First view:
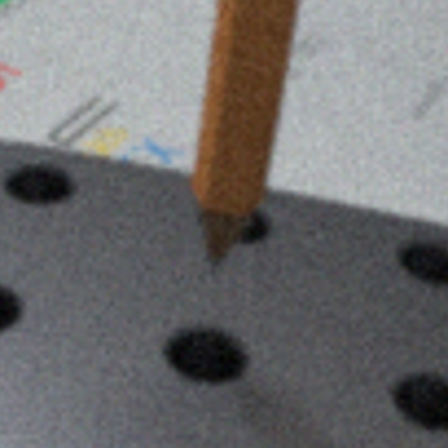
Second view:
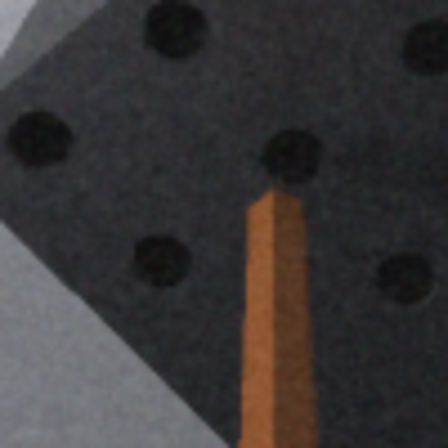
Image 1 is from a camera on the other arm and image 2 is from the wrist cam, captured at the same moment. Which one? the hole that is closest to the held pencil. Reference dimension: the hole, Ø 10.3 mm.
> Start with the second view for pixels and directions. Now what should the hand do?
Move the held pencil 3 mm right and 2 mm to the far side. Then push it straight in.
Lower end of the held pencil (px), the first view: [213, 274]
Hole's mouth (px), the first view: [206, 354]
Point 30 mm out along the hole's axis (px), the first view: [240, 159]
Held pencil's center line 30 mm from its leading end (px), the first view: [248, 64]
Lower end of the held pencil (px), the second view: [277, 178]
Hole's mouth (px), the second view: [294, 159]
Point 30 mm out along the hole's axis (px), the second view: [296, 251]
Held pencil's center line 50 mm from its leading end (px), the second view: [279, 371]
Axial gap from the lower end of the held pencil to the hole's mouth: 11 mm
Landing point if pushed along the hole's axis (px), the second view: [277, 150]
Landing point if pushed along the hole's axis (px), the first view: [202, 336]
